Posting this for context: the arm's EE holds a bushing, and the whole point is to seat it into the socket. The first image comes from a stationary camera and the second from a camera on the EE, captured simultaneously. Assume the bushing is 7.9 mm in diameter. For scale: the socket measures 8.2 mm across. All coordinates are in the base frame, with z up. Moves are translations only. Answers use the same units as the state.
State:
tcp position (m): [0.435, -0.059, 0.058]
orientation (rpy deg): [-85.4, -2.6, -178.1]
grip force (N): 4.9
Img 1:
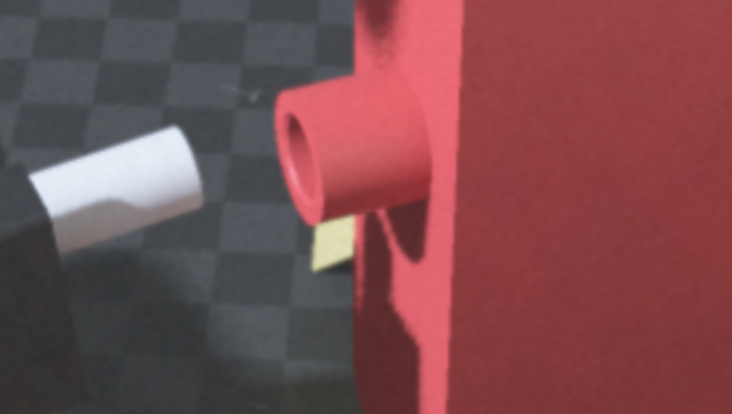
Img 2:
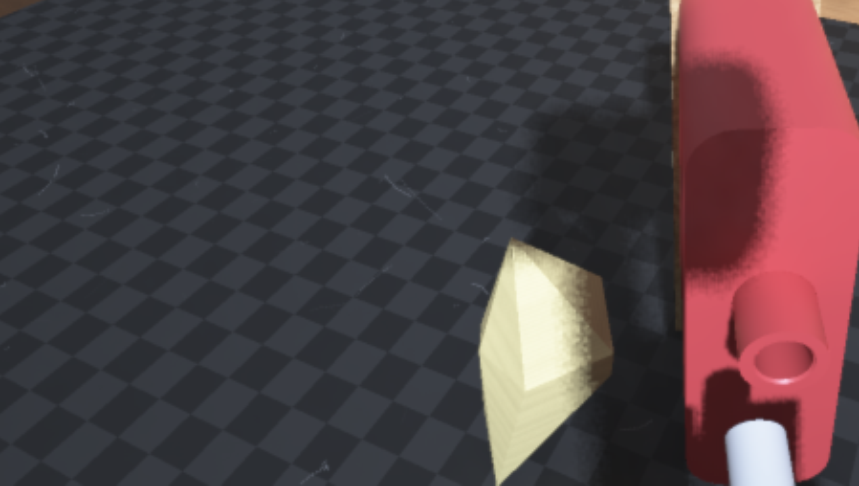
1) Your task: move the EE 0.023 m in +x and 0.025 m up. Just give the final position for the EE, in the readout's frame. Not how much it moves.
[0.458, -0.059, 0.083]
